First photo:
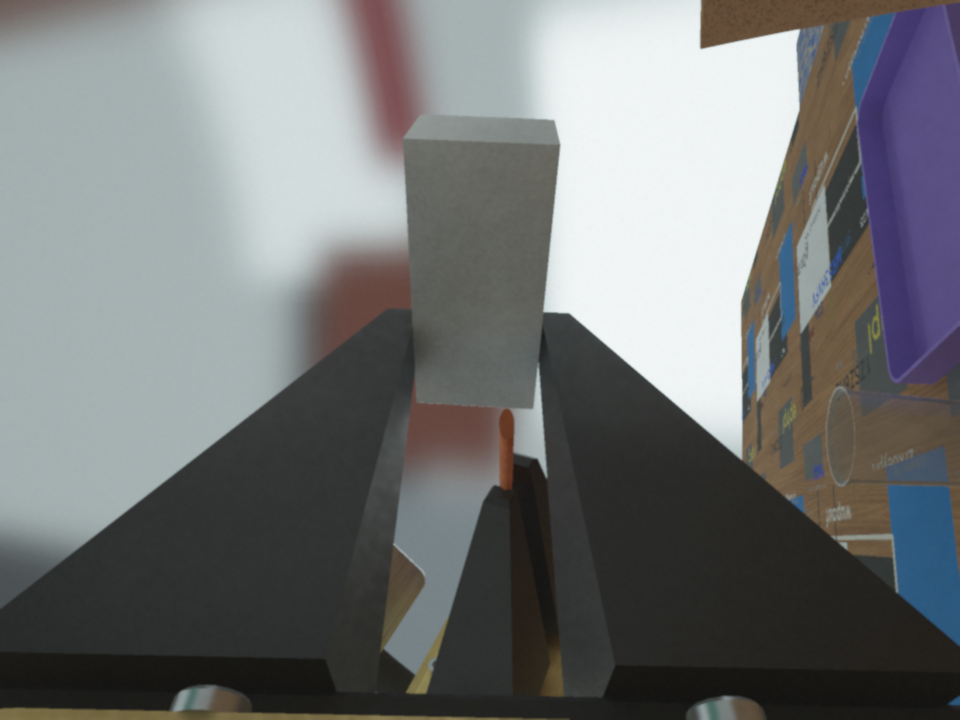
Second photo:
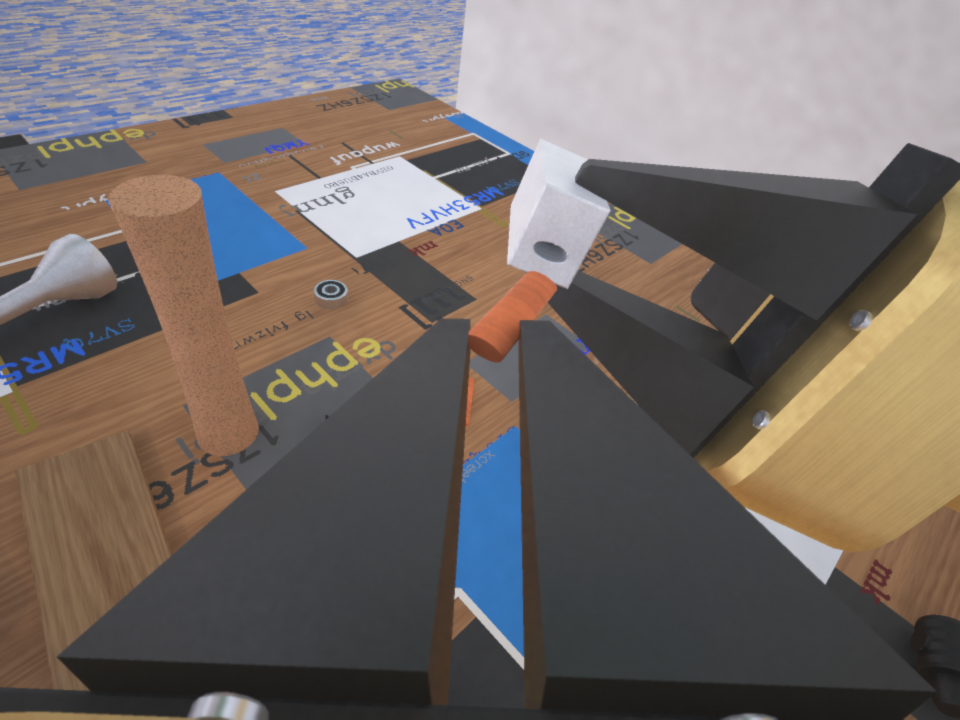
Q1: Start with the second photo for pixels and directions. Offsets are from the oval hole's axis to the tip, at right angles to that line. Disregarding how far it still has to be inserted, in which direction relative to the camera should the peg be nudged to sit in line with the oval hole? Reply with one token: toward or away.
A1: toward

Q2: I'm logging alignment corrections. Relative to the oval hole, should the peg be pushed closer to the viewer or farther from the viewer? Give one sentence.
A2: It should be pushed closer to the viewer.

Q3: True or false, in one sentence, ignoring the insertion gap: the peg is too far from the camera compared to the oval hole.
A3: True, it is too far from the camera.

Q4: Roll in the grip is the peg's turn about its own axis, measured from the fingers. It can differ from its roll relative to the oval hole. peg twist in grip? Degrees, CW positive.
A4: +24°

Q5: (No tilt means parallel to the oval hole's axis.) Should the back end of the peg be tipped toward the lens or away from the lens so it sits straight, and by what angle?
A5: Away from the lens, 8°

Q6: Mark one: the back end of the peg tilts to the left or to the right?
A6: left

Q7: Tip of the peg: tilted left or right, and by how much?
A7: Right by 17°

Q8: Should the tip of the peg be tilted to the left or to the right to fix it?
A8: The tip should be tilted to the left.

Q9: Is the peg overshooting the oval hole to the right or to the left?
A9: left

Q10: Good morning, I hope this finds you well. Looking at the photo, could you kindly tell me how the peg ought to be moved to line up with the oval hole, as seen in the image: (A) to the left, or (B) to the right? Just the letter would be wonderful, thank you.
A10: B
